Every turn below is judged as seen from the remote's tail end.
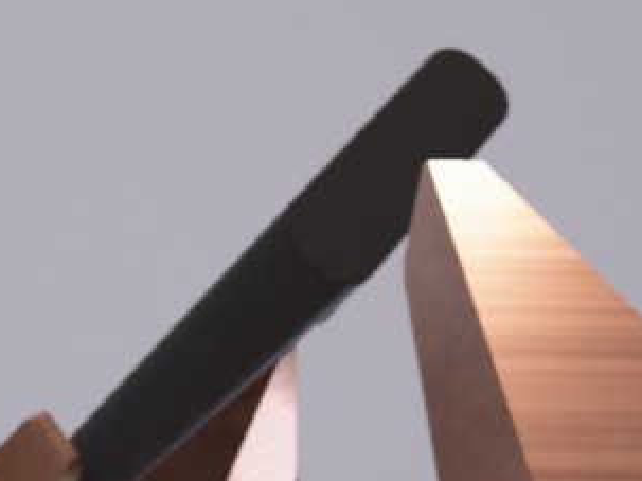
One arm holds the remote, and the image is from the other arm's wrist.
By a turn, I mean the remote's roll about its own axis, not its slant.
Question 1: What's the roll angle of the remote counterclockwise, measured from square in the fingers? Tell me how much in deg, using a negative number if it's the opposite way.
-17
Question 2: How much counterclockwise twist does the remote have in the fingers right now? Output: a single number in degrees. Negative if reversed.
-17
